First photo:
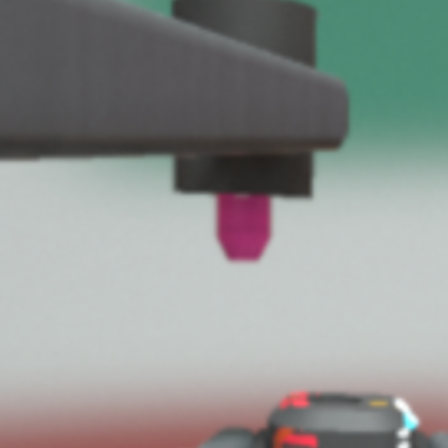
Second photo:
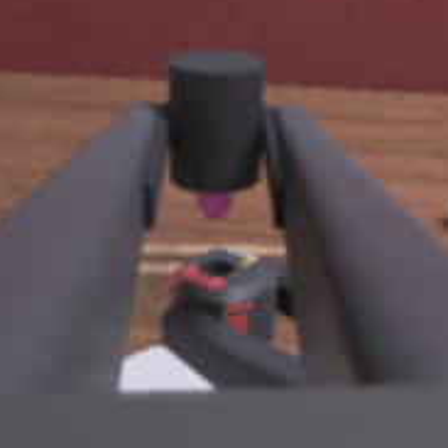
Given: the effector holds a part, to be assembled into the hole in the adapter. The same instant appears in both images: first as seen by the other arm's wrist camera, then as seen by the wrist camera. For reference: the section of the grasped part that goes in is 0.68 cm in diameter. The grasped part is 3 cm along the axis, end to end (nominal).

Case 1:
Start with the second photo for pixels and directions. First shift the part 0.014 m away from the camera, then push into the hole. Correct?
Yes. It's already straight, so go ahead.
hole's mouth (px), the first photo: [334, 399]
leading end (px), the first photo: [243, 261]
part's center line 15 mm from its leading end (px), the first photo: [244, 134]
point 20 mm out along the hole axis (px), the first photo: [337, 247]
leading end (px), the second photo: [214, 216]
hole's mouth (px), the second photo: [215, 268]
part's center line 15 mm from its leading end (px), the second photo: [215, 139]
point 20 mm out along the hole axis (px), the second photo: [217, 178]
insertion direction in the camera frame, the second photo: [-0.04, 0.94, 0.33]
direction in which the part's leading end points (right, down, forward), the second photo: [-0.05, 0.95, 0.32]
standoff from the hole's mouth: 0.018 m
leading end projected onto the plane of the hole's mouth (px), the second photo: [213, 302]
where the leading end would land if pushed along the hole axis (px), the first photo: [242, 407]
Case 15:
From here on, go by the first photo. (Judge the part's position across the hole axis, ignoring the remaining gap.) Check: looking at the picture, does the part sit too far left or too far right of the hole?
Too far left
